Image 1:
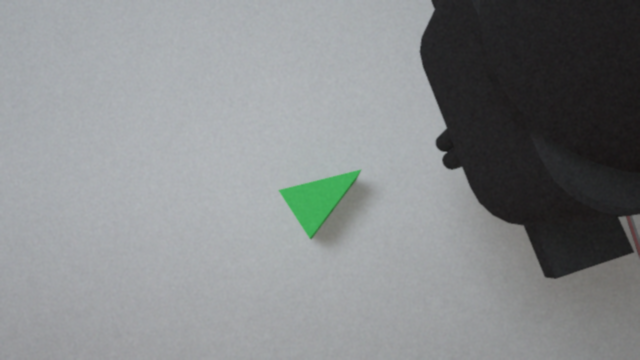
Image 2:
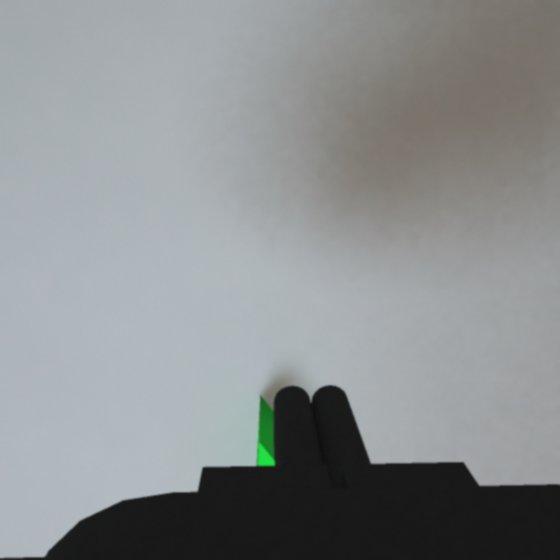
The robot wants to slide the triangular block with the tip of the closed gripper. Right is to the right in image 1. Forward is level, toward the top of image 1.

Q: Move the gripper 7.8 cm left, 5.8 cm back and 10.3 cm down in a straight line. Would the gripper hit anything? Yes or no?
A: Yes
